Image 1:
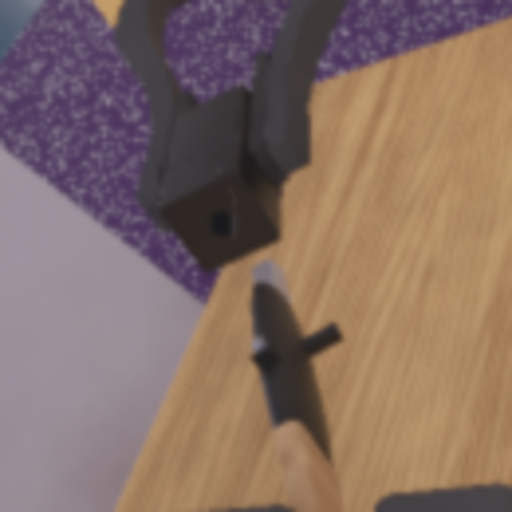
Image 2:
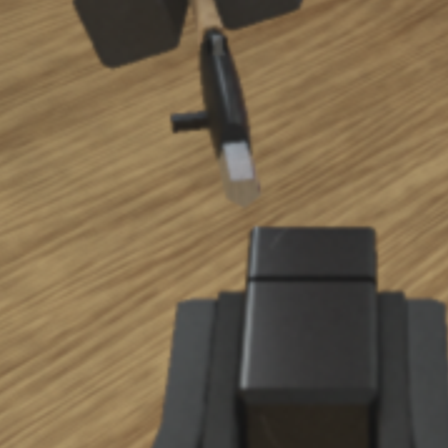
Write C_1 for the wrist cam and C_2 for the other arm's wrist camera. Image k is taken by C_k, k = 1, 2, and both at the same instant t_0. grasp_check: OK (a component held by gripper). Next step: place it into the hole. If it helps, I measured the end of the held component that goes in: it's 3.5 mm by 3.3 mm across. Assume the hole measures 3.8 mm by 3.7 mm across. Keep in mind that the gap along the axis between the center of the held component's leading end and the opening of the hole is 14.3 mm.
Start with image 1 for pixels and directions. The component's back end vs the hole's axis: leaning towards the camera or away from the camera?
towards
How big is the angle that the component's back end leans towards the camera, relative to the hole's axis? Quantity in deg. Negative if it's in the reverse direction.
5
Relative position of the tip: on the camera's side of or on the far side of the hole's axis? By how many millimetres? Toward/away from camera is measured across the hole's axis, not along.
camera's side, 4.2 mm
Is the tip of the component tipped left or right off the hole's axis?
left
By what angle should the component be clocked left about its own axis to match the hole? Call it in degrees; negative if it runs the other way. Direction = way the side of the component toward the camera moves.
2
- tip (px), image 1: (266, 272)
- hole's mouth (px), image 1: (220, 224)
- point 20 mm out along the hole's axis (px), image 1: (208, 337)
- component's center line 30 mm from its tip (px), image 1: (312, 484)
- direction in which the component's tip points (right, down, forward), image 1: [-0.17, -0.41, 0.89]
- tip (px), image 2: (243, 192)
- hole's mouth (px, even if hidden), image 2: (313, 280)
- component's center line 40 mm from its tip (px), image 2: (203, 7)
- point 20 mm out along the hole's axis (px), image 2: (317, 165)
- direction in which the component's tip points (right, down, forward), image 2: [0.16, 0.59, -0.79]
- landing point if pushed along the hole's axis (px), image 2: (235, 276)
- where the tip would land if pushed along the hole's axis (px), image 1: (269, 197)
